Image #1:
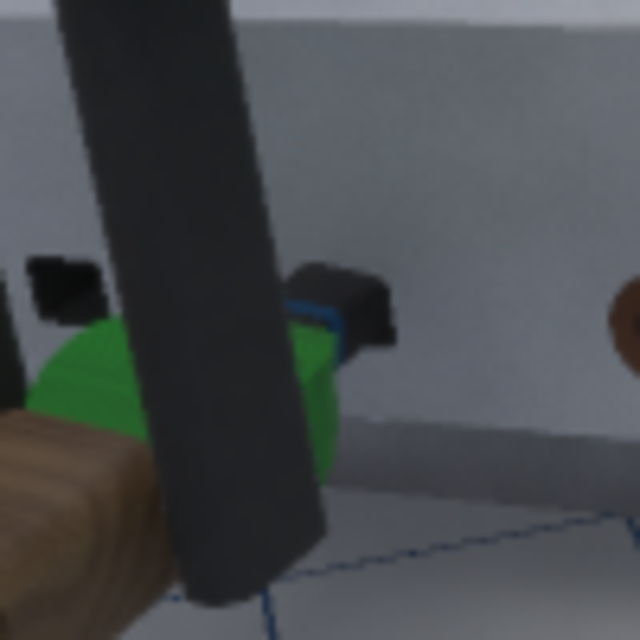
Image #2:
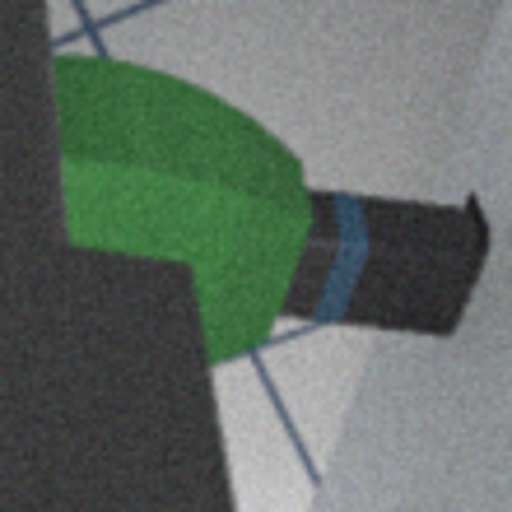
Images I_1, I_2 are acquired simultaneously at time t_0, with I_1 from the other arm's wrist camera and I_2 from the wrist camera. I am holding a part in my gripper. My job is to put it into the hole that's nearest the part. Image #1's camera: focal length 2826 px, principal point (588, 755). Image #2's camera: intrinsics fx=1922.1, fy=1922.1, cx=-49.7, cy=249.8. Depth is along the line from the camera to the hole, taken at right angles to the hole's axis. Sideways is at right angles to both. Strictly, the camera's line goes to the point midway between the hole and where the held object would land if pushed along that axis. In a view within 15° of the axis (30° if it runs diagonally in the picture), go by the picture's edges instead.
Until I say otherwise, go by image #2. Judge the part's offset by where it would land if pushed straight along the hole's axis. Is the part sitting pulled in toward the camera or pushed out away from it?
Pulled in toward the camera, 1.4 mm.
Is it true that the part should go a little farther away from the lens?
Yes
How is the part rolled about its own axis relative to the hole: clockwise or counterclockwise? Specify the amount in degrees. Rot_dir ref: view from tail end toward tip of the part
9.6 degrees clockwise
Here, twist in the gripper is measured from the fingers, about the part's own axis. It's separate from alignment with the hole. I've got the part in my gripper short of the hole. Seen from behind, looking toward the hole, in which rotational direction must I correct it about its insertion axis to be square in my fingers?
Counter-clockwise
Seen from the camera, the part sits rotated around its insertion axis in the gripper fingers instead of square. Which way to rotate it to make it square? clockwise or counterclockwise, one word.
counterclockwise
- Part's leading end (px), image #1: (345, 297)
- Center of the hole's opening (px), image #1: (350, 311)
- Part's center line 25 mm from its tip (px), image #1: (217, 399)
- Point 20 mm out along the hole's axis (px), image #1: (241, 390)
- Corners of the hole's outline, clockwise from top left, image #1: (301, 272), (387, 277), (399, 350), (314, 343)
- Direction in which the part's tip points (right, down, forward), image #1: [0.41, -0.50, 0.76]
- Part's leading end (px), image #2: (462, 273)
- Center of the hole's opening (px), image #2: (461, 263)
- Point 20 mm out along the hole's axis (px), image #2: (213, 223)
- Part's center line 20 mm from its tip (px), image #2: (208, 242)
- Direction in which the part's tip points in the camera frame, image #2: [0.99, 0.12, 0.07]
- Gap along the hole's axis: 0.3 mm
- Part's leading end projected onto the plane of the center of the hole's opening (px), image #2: (466, 274)
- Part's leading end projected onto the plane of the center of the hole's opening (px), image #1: (347, 295)
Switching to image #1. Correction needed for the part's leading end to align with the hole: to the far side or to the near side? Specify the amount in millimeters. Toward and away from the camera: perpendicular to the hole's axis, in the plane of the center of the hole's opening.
0.8 mm to the far side
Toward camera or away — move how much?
0.8 mm away from the camera.
